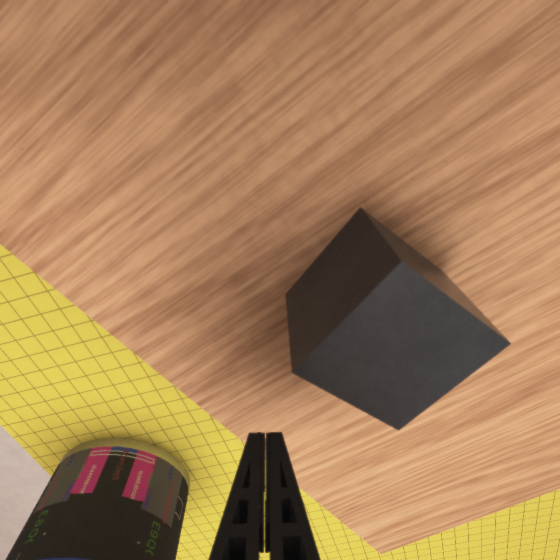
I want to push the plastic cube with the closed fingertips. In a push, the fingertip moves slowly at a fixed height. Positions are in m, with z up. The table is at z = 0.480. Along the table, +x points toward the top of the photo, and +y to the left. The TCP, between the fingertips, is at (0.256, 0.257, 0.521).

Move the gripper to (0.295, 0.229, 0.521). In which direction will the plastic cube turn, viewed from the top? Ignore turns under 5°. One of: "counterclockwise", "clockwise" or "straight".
clockwise
